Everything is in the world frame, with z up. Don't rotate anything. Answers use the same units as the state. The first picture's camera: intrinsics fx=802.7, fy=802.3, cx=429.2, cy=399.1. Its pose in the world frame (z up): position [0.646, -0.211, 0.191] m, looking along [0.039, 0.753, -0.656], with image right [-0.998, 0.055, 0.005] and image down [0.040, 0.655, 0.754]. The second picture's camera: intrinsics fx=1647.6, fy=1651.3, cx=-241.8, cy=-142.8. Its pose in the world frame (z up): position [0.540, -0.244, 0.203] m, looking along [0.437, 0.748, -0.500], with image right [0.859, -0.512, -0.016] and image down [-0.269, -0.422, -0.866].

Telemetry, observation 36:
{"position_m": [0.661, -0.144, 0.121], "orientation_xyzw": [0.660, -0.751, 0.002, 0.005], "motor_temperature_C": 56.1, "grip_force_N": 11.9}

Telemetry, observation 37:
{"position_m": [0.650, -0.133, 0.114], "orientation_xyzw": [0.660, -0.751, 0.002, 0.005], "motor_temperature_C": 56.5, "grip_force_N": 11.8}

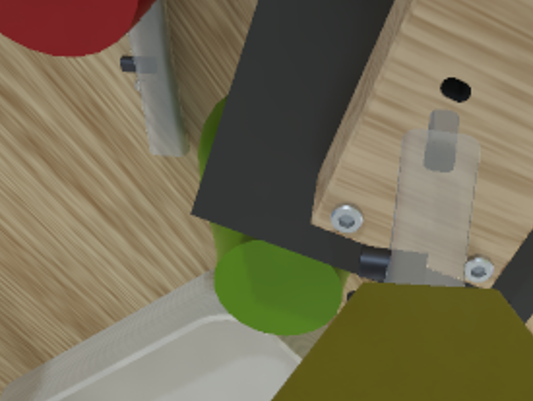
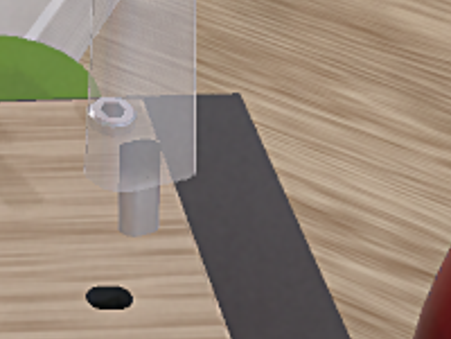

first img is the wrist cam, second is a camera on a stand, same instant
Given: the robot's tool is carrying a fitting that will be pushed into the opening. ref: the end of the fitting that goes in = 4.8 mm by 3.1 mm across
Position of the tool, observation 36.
[0.661, -0.144, 0.121]

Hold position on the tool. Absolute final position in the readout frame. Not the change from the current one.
[0.650, -0.133, 0.114]

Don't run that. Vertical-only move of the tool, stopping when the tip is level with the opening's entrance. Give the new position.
[0.650, -0.133, 0.103]
